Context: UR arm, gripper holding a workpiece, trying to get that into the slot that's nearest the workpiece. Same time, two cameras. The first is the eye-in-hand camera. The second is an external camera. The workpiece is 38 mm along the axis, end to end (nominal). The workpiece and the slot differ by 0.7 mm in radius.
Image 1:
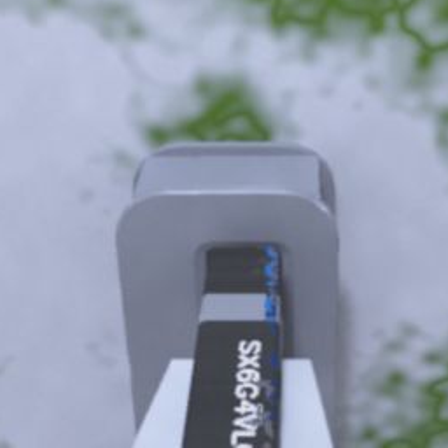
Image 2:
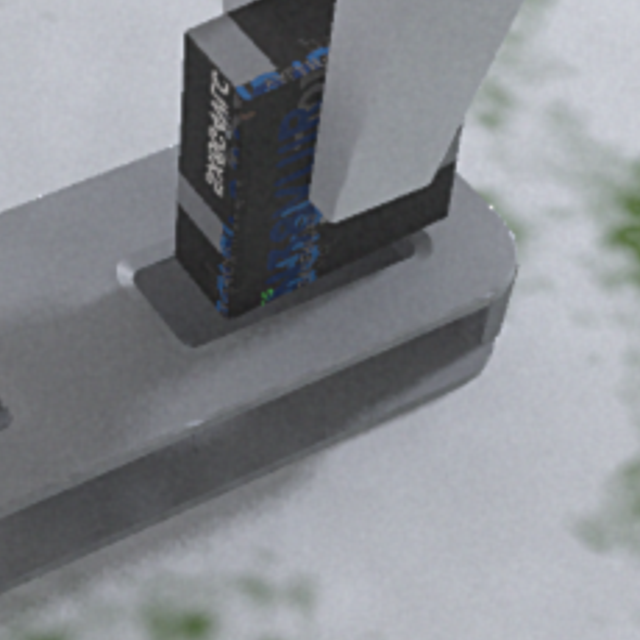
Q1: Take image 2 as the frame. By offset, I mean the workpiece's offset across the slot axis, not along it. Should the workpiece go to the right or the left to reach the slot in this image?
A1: The left

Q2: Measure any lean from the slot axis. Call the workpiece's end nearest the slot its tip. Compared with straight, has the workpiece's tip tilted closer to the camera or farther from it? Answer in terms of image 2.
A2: Farther from the camera.

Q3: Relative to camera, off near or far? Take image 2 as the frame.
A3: Far

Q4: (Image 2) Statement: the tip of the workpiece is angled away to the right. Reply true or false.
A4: true

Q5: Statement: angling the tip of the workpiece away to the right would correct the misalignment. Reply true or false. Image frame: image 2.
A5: false

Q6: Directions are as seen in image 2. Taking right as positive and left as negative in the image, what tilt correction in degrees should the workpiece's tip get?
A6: -3°
